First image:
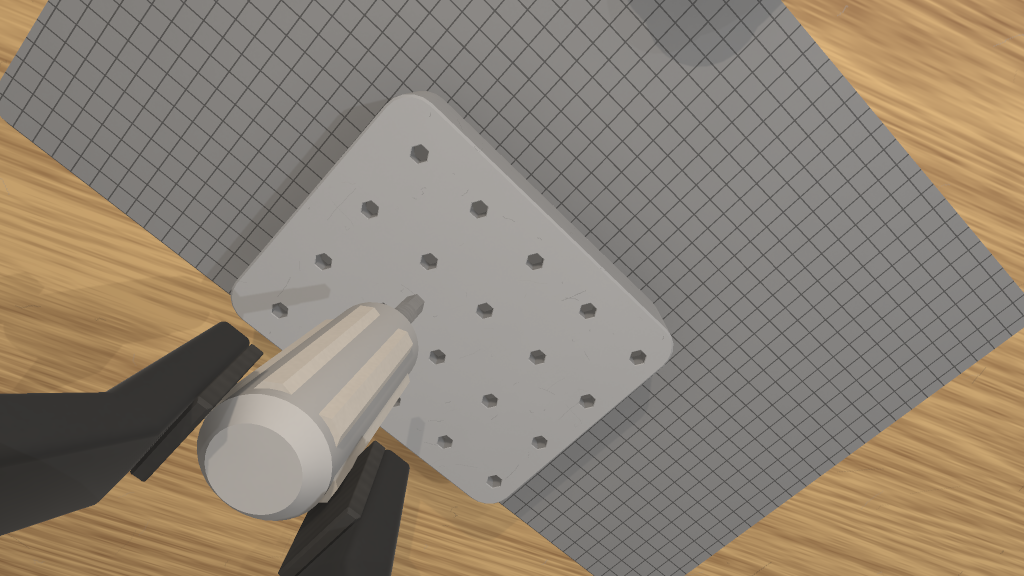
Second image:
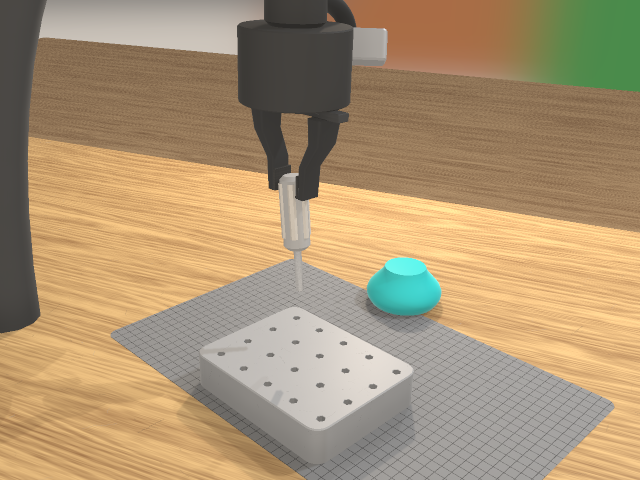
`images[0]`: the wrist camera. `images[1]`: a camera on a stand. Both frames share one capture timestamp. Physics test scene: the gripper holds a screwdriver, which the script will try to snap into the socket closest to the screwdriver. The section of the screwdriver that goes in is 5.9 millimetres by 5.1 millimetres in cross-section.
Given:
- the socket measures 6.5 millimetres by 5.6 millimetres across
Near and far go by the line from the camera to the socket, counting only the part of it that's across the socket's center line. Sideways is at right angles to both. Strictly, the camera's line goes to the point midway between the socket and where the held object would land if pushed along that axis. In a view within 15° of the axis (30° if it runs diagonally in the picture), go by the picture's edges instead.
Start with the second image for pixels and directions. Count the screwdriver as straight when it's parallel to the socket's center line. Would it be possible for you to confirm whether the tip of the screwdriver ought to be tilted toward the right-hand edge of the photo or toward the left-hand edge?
It ought to be tilted toward the left-hand edge.

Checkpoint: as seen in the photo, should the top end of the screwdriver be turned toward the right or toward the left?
right

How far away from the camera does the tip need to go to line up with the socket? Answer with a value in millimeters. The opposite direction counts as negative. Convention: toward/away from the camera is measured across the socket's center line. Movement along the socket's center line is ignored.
-1.9

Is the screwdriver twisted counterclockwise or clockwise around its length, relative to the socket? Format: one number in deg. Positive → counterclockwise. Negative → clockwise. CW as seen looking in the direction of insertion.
0

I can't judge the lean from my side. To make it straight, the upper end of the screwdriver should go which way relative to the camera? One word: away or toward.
toward

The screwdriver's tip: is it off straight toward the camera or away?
Toward, by 7°.
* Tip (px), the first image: [415, 303]
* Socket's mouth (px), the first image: [428, 262]
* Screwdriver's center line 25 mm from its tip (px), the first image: [389, 329]
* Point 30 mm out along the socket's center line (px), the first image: [413, 291]
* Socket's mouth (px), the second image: [295, 342]
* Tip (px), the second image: [299, 290]
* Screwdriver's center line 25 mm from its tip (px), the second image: [298, 259]
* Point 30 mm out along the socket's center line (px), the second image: [295, 308]
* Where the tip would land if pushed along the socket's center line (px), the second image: [299, 340]
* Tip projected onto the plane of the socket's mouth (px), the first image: [437, 256]

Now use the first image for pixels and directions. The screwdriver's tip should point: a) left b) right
a

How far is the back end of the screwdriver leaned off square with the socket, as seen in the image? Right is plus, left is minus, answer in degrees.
-7°
